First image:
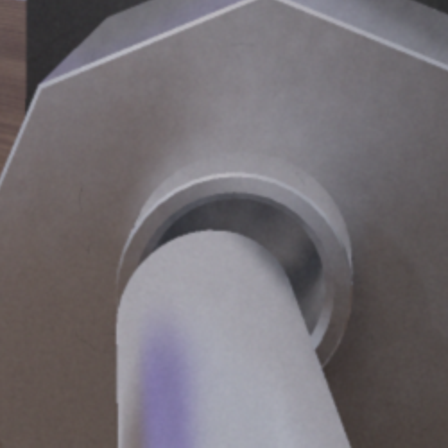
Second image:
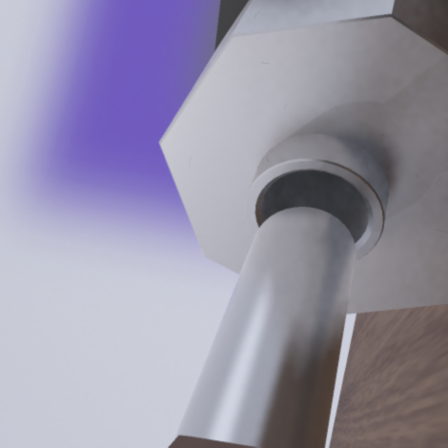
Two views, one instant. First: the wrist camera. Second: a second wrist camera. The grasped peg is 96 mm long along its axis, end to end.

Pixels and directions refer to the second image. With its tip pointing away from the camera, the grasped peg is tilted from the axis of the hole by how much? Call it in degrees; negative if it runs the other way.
10
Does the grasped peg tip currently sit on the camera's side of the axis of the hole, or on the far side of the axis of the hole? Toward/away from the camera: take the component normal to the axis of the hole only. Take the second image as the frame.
far side
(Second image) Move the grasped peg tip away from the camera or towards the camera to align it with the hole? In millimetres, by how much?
towards, 2.8 mm
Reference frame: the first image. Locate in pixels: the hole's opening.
[234, 292]
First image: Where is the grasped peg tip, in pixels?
[207, 318]
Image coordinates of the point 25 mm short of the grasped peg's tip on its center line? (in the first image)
[224, 414]
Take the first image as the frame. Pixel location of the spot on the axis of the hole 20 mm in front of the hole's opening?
[221, 358]
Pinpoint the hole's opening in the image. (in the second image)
[314, 217]
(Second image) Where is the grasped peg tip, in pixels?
[304, 252]
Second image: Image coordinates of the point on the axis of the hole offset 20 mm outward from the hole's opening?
[298, 277]
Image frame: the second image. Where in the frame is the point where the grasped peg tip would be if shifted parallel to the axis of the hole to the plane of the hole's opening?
[311, 226]
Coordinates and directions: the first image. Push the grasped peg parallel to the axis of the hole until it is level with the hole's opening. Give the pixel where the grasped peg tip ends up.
[213, 290]
